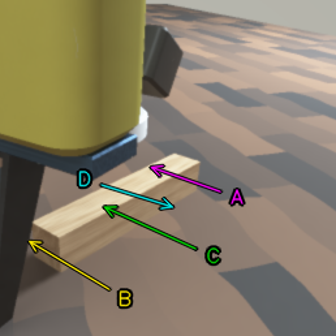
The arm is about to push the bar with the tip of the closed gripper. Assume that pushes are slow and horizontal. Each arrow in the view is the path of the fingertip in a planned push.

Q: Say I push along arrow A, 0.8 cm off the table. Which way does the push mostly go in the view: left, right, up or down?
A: left

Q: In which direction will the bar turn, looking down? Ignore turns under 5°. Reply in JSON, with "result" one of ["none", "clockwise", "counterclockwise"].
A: {"result": "counterclockwise"}
